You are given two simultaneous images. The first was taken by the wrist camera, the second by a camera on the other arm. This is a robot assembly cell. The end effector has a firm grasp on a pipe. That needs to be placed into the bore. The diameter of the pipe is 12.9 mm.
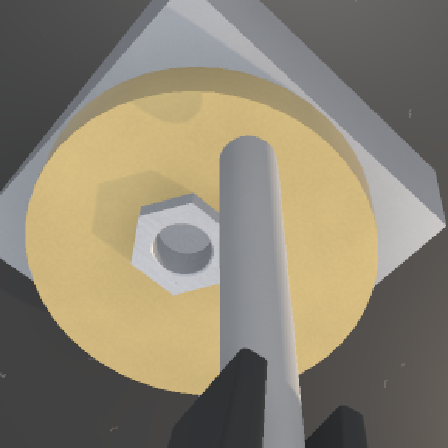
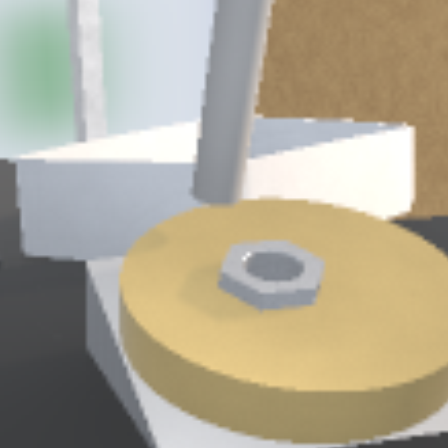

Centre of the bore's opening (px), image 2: [273, 265]
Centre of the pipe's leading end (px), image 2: [216, 194]
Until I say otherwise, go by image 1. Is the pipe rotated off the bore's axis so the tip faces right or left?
Left
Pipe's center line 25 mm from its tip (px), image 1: [251, 221]
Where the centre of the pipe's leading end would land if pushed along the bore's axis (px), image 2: [215, 209]
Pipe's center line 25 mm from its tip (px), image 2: [228, 107]
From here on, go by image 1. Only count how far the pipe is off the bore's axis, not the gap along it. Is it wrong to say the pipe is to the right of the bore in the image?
No
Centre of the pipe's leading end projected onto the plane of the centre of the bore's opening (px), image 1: [249, 153]
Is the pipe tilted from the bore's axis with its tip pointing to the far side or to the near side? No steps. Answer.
Near side
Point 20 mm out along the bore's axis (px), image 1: [175, 296]
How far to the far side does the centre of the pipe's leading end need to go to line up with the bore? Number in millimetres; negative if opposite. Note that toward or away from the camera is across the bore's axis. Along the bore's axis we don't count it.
28
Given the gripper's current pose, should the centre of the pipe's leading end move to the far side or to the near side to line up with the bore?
Far side
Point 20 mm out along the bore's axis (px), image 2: [281, 192]
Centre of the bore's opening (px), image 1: [182, 250]
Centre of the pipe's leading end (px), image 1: [248, 162]
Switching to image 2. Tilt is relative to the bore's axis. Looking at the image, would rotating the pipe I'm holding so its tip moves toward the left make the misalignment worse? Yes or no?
Yes
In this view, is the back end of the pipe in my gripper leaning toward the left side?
No
